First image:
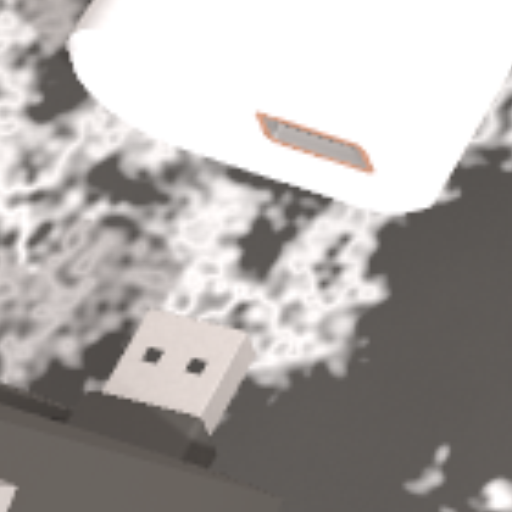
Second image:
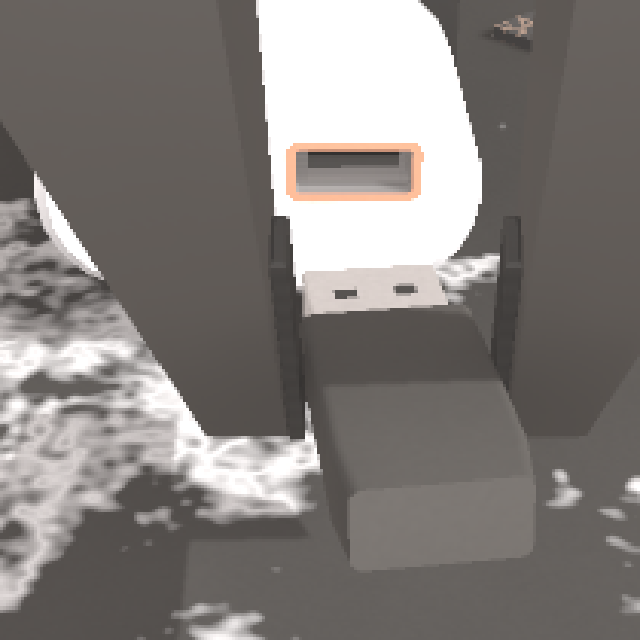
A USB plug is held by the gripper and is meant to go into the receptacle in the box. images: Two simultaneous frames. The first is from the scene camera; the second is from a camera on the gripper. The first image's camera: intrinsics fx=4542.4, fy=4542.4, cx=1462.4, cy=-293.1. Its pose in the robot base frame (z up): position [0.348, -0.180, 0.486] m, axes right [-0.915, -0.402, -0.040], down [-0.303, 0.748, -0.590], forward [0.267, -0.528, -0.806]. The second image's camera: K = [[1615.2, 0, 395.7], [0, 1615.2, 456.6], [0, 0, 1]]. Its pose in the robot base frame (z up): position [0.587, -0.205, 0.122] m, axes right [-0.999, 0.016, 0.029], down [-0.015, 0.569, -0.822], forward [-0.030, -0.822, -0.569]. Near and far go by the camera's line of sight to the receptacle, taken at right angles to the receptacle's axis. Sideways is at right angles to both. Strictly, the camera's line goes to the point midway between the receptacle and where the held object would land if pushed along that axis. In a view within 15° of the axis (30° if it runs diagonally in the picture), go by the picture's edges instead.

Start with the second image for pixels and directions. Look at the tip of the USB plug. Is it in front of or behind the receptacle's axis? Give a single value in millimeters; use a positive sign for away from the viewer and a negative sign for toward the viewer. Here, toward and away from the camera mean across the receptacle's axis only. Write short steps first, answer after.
The second image: tip at [367, 289], receptacle at [354, 172]
The first image: tip at [203, 329], receptacle at [315, 142]
Let g be the gap along the axis, d the offset away from the second image's camera, and s the offset to the right in the second image
s ≈ 0.0 mm
In the second image it looks 10.6 mm out along the axis: 0.42 g + 0.91 d = 10.6
In the first image it looks 23.3 mm out along the axis: 0.93 g + 0.3 d - 0.21 s = 23.3
Solving: g = 25.0 mm, d = 0.1 mm
Answer: 0.1
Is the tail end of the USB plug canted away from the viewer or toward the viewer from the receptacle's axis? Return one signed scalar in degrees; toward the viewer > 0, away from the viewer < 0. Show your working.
Tip at [367, 289]
30 mm back along its center line: [418, 448]
If it were straight, that would be at [389, 478]
The difference has a component of 25.7 px toward the viewer
At about 10.72 px/mm, that's 25.7 / 10.72 = 2.4 mm
Its tail end leans asin(2.4 / 30) = 5° that way, so its tip points away from the viewer
Answer: 5
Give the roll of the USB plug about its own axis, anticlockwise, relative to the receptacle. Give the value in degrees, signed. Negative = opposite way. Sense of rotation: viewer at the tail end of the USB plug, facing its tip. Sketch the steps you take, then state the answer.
Across its tip, its midline runs from [302, 293] to [432, 284]
Matched to the receptacle, that would run from [302, 291] to [432, 286]
So it's rolled about 2° anticlockwise
Answer: 2
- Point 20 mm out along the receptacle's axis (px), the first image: [226, 291]
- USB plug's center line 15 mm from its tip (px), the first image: [139, 443]
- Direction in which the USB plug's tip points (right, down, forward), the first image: [0.29, -0.72, 0.63]
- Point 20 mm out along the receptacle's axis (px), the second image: [364, 262]
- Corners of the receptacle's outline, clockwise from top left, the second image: [295, 150], [413, 150], [412, 192], [295, 193]
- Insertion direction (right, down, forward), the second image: [-0.07, -0.57, 0.82]
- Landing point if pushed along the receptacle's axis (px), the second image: [354, 173]
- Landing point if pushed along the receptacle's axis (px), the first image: [315, 143]
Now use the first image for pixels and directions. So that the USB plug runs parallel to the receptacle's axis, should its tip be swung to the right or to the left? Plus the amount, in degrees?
Right, 1 degree
